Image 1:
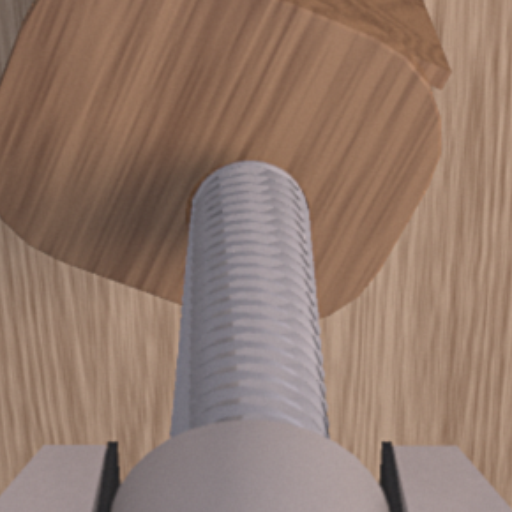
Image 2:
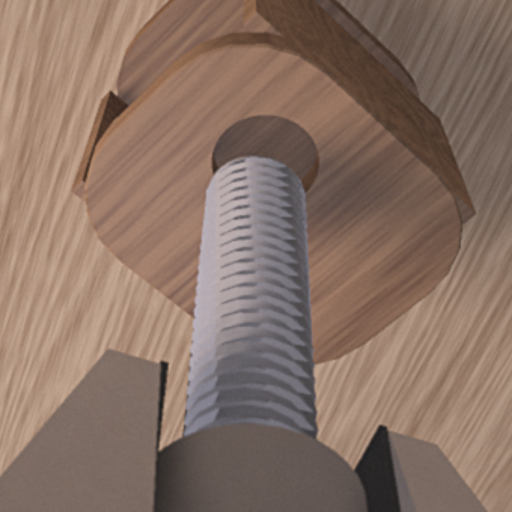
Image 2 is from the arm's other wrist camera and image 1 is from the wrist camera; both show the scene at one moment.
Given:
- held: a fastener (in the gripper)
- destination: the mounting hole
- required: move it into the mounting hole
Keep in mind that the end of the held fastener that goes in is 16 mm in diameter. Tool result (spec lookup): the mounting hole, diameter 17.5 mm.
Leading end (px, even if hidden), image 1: (249, 209)
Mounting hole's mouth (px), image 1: (247, 215)
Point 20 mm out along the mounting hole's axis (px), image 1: (247, 297)
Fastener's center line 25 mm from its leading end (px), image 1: (249, 311)
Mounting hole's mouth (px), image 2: (265, 163)
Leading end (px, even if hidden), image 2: (255, 195)
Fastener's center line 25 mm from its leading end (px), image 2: (253, 295)
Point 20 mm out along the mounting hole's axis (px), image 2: (266, 230)
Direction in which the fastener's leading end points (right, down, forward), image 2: [0.03, -0.47, 0.88]
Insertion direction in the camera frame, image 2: [0.01, -0.43, 0.90]
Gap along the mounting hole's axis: 4.6 mm
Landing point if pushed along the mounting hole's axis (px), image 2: (255, 180)
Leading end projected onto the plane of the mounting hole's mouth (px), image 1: (249, 193)
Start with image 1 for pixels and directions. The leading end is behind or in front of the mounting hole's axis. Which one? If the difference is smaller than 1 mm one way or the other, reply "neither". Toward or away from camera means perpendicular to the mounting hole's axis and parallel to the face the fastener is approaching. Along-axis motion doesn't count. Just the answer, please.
In front
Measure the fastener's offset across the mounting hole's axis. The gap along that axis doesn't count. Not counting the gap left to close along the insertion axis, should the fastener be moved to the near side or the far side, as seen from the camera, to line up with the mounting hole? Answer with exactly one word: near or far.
far
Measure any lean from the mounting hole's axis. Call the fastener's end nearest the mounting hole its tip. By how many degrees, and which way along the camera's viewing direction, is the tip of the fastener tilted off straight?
3° away from the camera
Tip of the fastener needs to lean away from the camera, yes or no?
No
